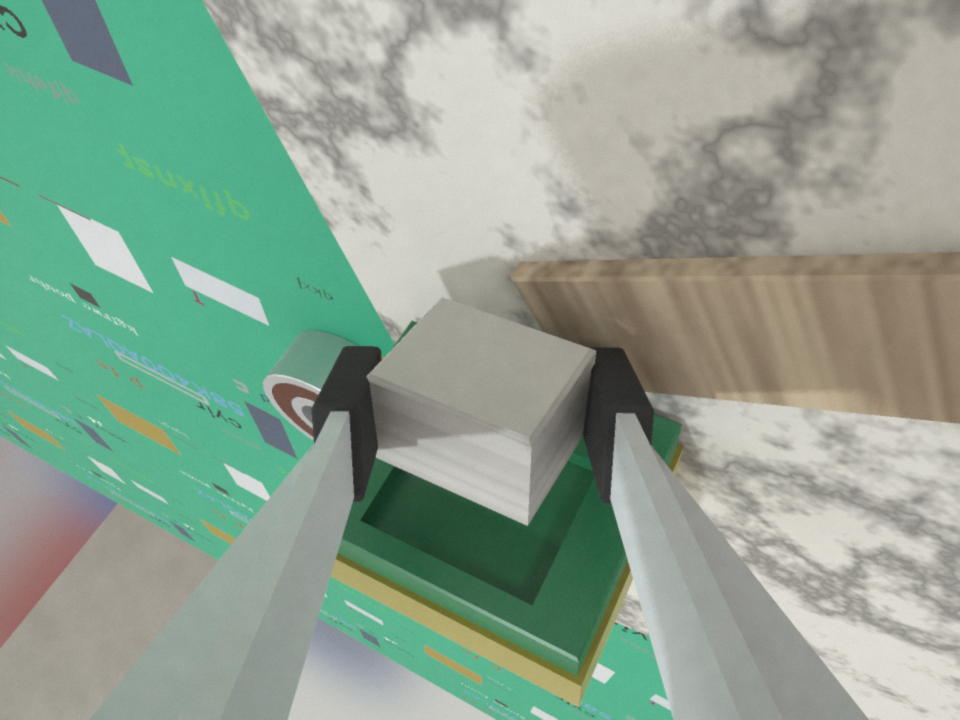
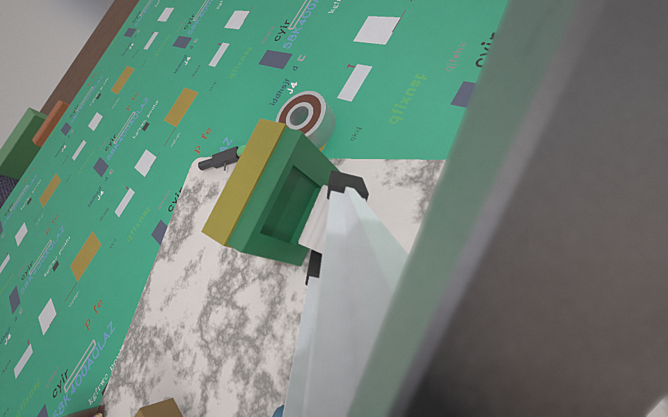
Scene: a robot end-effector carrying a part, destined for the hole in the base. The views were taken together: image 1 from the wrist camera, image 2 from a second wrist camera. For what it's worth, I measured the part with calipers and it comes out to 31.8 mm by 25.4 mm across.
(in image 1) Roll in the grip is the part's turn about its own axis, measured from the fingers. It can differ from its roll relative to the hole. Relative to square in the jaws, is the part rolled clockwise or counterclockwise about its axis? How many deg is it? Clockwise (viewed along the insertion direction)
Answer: 28.9° clockwise

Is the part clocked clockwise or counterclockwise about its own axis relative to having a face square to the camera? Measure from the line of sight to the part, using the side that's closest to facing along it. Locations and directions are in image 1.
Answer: Clockwise

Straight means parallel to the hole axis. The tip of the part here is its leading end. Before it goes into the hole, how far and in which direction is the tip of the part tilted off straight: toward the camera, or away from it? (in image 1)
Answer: 12.0° toward the camera

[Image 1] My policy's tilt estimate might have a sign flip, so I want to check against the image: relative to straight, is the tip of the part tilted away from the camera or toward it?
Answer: The tip is tilted toward the camera.

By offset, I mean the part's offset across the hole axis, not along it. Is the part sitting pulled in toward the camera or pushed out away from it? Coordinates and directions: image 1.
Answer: Pushed out away from the camera, 2 mm.

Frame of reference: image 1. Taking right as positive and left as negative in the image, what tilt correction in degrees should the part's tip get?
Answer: 5.9°

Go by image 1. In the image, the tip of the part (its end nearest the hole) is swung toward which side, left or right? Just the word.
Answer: left
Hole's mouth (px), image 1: (481, 492)
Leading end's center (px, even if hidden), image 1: (483, 446)
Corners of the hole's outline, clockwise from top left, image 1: (438, 396), (600, 464), (532, 605), (359, 520)
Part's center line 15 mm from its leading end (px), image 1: (482, 391)
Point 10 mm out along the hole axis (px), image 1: (476, 470)
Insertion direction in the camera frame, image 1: [0.08, 0.56, 0.82]
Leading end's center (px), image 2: (317, 218)
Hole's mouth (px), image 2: (294, 208)
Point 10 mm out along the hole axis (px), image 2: (307, 213)
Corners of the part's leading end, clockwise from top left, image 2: (322, 186), (332, 199), (312, 246), (298, 241)
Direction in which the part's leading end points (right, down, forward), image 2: [-0.89, -0.33, 0.30]
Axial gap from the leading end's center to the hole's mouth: 15 mm
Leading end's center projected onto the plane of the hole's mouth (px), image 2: (297, 210)
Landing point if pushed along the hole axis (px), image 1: (488, 480)

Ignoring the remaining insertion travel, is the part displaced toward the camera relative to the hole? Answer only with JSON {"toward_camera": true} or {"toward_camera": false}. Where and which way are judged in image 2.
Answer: {"toward_camera": false}

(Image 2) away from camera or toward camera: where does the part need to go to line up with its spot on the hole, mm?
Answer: toward camera, 3 mm

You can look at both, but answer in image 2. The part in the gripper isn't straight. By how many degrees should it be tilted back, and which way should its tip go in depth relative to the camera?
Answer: 13.3°, tip away from the camera
